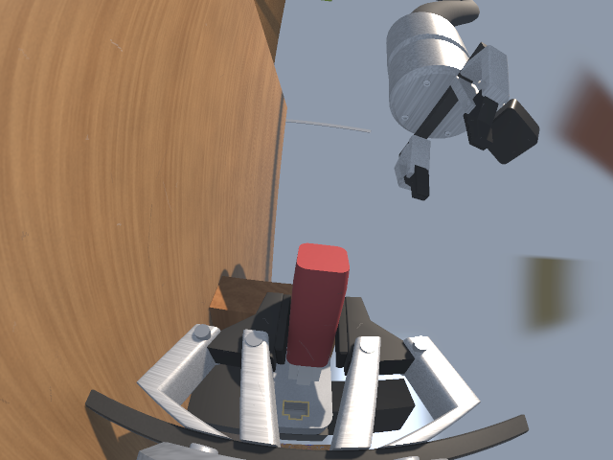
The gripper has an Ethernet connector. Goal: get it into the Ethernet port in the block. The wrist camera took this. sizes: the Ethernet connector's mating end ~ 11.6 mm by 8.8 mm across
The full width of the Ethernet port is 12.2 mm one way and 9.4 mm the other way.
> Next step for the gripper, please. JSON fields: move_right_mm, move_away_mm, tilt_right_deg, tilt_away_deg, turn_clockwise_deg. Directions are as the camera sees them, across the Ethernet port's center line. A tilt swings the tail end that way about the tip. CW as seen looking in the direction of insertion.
{"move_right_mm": 0.3, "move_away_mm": -2.1, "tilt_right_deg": 2, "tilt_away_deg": -9, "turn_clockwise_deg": -3}
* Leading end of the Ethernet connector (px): (303, 373)
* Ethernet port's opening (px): (295, 408)
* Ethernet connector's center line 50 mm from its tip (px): (321, 269)
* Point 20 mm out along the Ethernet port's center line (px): (298, 396)
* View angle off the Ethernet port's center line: 17°
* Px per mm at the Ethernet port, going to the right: 1.9
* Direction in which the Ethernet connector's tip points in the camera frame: [-0.12, 0.91, 0.40]
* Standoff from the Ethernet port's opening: 42.2 mm
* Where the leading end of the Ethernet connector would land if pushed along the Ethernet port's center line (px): (296, 404)
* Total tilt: 9°
